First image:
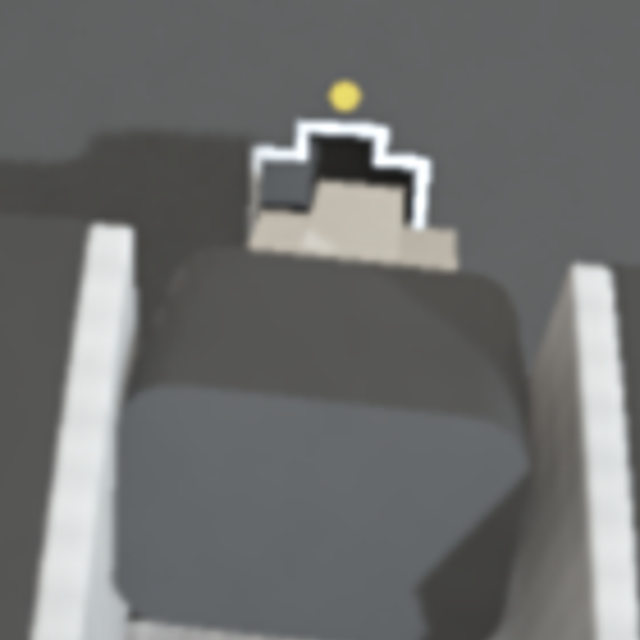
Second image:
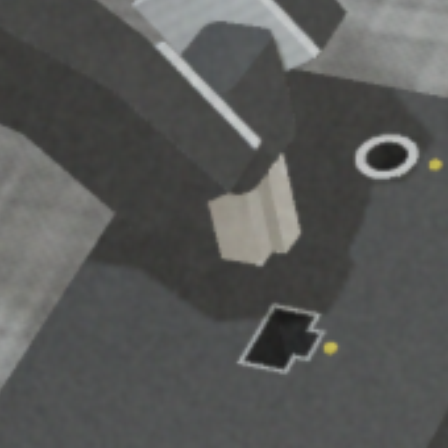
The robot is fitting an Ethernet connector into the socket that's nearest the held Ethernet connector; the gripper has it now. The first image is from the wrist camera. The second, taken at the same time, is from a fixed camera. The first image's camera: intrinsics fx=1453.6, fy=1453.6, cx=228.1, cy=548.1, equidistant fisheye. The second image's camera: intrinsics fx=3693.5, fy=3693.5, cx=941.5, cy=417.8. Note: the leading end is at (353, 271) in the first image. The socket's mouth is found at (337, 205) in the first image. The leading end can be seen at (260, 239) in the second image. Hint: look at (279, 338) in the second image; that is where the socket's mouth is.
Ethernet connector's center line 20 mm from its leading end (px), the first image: (333, 400)
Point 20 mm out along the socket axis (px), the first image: (349, 276)
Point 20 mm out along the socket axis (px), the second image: (257, 244)
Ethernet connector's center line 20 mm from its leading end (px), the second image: (234, 130)
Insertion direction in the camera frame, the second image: [0.03, 0.68, 0.73]
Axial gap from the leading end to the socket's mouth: 21.5 mm
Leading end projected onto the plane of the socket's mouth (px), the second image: (283, 340)
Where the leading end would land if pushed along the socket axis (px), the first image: (339, 196)

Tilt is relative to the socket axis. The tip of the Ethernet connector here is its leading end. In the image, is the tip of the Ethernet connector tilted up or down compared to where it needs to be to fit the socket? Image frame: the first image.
up

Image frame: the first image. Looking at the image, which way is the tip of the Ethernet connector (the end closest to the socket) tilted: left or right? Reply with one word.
right

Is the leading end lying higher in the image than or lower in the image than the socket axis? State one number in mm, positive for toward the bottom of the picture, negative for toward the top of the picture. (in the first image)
-0.7

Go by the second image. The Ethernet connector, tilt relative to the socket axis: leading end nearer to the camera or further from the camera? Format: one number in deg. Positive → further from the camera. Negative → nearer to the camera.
-6

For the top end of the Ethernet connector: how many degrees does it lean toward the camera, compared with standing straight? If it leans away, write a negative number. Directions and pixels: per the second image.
-6°
